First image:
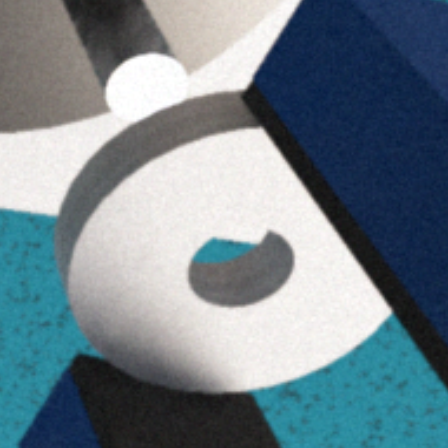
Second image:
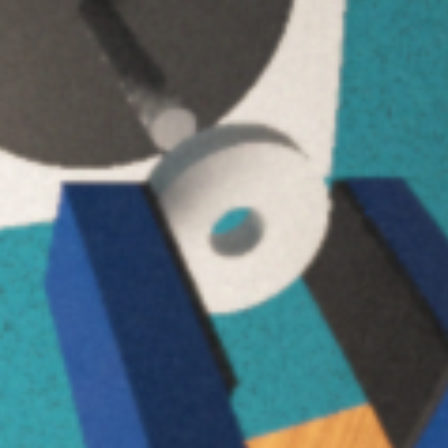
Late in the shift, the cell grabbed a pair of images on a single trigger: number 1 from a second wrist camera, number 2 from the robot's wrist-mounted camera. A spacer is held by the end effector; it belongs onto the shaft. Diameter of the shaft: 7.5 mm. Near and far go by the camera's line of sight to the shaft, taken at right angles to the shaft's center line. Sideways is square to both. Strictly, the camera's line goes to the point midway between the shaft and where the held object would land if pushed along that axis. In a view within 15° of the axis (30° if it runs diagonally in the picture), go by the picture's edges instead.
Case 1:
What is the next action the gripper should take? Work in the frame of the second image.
It's lined up and straight, so push it straight on.

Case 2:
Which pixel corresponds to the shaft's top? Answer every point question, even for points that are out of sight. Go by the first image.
(146, 88)

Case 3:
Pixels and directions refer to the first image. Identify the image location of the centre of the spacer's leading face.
(218, 224)

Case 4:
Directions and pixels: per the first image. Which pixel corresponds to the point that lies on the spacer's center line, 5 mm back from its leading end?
(236, 260)

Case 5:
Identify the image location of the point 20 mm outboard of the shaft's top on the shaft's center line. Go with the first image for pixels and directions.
(206, 206)

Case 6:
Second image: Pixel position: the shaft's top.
(174, 129)

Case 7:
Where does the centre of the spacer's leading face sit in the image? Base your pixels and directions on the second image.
(223, 208)

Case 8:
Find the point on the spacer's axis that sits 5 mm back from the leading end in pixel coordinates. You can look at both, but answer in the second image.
(235, 228)

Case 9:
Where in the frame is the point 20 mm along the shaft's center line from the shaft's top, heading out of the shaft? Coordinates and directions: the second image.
(216, 196)

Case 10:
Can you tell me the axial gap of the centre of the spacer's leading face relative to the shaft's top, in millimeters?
22.6 mm

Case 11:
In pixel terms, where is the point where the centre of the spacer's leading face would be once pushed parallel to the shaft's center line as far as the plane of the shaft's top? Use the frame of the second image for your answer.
(174, 130)

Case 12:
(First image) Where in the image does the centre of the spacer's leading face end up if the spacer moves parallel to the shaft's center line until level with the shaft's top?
(149, 88)

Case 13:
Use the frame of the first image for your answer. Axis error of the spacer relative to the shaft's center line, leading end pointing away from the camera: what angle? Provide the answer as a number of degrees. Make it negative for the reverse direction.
0

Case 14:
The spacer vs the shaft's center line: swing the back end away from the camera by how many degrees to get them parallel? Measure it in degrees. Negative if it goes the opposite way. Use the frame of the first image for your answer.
0
